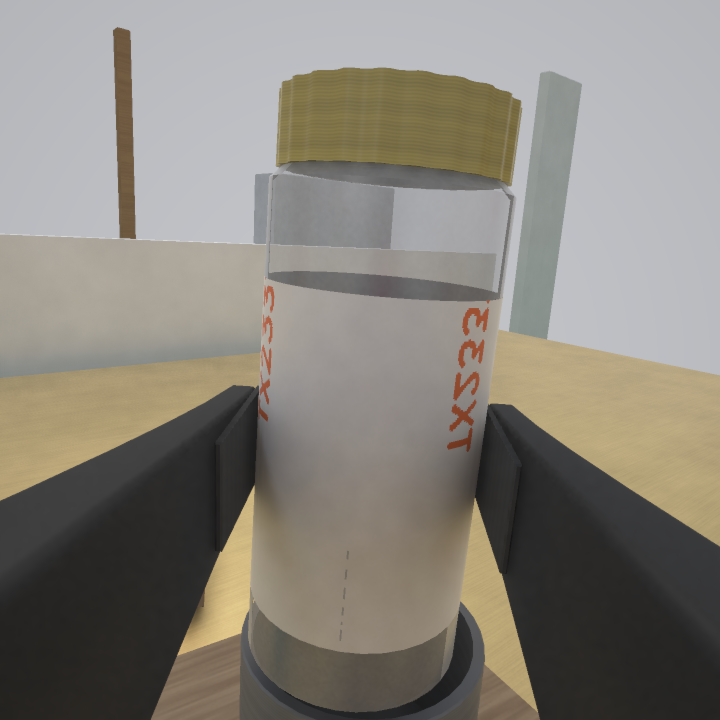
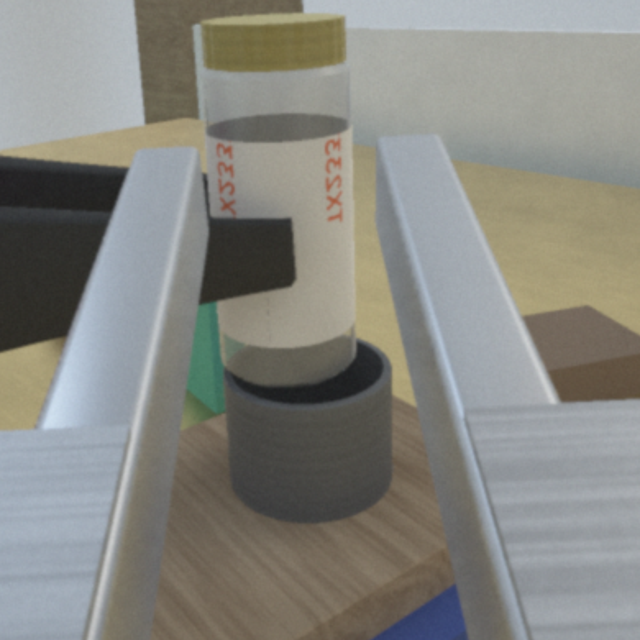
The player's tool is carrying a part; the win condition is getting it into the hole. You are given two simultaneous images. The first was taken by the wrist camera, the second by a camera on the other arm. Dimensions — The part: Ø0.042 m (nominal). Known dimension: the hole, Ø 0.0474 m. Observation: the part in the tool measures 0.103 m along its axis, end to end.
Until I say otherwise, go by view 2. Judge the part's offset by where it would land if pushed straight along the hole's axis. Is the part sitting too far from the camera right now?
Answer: Yes
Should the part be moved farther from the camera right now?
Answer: No
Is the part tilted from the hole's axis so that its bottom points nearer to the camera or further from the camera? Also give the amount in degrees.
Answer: 1° further
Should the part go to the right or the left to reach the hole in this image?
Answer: The right
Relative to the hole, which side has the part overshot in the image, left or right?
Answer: Left
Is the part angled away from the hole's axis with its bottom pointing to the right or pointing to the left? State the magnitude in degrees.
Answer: 0°
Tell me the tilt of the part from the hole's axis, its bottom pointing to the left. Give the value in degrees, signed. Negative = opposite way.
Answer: 0
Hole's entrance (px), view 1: (363, 627)
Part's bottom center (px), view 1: (350, 636)
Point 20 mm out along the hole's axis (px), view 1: (369, 545)
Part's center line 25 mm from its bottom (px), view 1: (360, 527)
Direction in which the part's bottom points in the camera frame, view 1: [-0.08, 0.97, 0.22]
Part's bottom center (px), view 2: (288, 356)
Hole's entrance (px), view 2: (307, 366)
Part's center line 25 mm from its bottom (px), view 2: (285, 282)
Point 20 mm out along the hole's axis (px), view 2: (304, 306)
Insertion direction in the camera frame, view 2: [0.04, 0.96, 0.27]
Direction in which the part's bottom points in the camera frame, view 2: [0.04, 0.95, 0.30]
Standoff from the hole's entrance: 2 mm
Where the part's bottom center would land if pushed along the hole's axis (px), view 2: (289, 363)
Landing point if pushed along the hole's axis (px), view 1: (349, 644)
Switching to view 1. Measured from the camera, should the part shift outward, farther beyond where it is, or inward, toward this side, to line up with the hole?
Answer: Outward
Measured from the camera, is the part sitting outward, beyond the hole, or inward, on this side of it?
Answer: Inward
